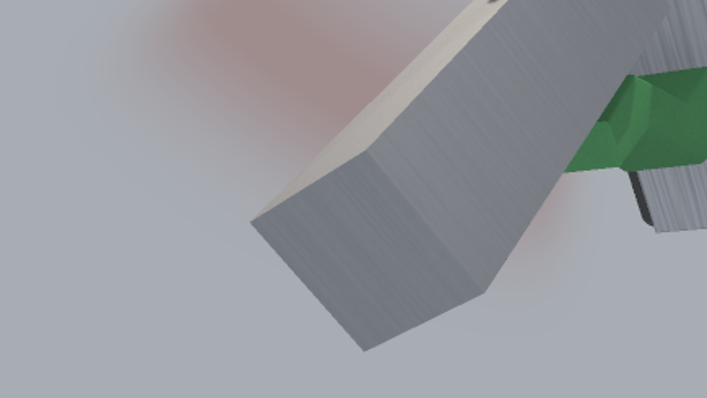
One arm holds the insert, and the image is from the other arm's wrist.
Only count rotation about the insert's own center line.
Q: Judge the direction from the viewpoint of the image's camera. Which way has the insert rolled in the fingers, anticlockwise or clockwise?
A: anticlockwise
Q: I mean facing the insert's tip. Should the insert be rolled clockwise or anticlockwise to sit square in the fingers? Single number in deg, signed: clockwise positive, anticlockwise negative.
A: 21
